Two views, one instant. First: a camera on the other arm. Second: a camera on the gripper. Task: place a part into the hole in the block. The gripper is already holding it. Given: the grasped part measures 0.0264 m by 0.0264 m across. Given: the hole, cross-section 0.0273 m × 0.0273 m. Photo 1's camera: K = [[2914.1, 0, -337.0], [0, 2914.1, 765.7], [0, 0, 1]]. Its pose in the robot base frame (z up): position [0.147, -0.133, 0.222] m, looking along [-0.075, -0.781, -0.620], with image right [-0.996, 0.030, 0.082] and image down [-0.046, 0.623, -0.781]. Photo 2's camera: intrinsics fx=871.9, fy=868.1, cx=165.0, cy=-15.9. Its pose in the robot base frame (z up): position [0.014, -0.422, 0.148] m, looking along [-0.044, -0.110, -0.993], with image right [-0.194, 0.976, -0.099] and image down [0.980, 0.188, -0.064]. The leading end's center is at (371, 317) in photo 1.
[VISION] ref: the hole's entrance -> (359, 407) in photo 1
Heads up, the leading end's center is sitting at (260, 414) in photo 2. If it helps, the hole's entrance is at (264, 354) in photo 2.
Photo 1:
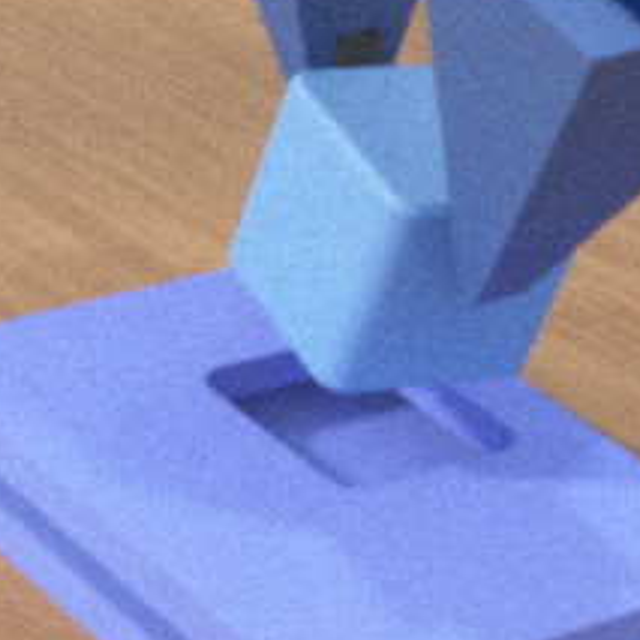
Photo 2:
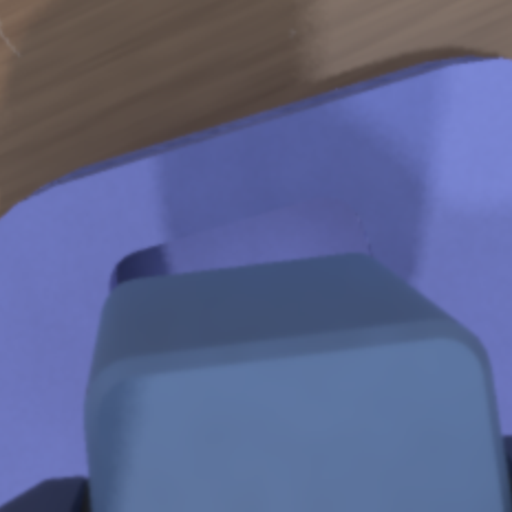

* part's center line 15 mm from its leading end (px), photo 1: (417, 204)
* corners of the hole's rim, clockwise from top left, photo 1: (190, 373), (370, 327), (531, 442), (347, 495)
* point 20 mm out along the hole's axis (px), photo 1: (402, 250)
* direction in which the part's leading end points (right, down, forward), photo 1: [-0.16, 0.70, 0.70]
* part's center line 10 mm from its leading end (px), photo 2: (277, 462)
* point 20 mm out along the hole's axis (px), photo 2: (267, 444)
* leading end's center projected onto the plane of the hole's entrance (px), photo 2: (259, 366)
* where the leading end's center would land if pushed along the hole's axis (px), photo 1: (348, 406)
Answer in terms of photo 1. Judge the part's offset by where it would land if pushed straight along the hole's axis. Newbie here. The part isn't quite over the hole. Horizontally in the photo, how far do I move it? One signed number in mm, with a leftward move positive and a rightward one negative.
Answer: -1 mm
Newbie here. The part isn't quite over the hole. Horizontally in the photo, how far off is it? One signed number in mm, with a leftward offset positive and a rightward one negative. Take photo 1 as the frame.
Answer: +1 mm
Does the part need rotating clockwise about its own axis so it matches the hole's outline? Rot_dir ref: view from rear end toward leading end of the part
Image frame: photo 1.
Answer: no
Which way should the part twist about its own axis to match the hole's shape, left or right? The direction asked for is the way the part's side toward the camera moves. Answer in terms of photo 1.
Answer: right
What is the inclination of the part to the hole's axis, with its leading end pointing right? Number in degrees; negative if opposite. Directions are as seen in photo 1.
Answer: -6.0
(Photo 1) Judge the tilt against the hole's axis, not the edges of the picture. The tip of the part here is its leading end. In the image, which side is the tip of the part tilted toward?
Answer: Left
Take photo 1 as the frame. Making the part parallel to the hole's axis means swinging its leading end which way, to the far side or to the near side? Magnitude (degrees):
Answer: 4.6 degrees to the near side
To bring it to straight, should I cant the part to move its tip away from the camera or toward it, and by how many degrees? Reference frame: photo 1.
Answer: Tip toward the camera, 4.6°
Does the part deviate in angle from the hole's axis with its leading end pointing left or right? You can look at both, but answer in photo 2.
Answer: left
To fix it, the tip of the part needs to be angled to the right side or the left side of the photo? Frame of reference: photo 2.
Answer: It needs to be angled to the right side.
